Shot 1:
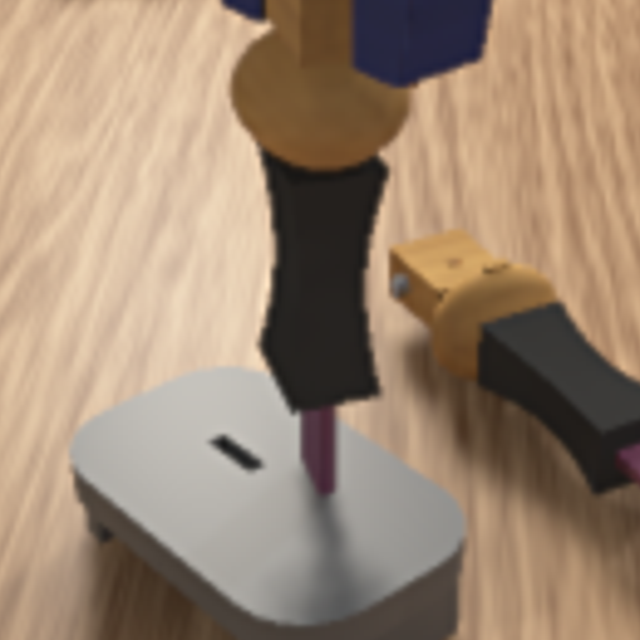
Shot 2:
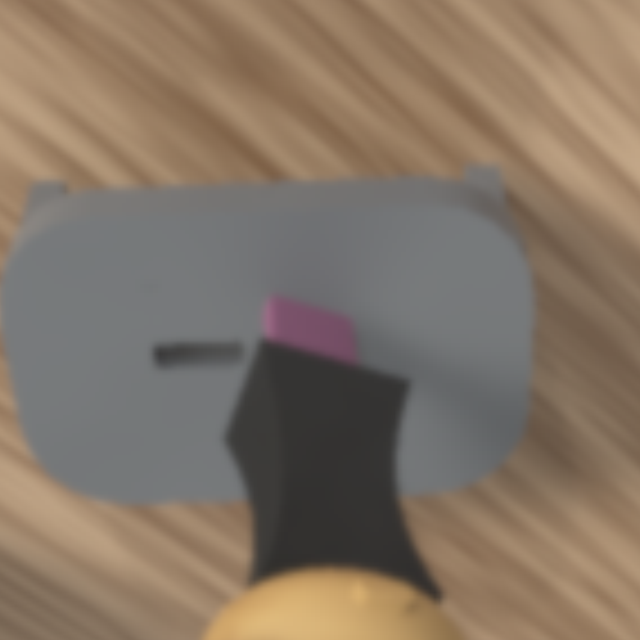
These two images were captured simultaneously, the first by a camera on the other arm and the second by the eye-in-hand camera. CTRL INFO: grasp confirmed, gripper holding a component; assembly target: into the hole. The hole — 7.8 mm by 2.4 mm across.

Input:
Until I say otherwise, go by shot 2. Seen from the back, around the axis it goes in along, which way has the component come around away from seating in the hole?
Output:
Clockwise

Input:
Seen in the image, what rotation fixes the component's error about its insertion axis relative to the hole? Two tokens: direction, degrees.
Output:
anticlockwise 22.2

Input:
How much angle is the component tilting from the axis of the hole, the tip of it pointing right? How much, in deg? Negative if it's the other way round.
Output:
-2.8

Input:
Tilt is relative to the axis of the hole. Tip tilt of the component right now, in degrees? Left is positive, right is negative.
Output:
+2.8°

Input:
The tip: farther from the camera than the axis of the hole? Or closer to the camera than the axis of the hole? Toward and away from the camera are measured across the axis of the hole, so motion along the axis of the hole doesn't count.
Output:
closer
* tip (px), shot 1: [317, 474]
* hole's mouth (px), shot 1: [236, 453]
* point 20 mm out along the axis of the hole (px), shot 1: [228, 299]
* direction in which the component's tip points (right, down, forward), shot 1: [-0.02, 0.79, 0.62]
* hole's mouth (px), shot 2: [199, 355]
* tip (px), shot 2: [308, 315]
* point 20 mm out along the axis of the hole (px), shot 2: [187, 493]
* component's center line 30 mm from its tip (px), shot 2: [326, 535]
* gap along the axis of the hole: 0.6 mm
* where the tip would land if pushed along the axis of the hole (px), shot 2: [308, 311]
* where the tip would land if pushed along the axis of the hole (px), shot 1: [317, 479]
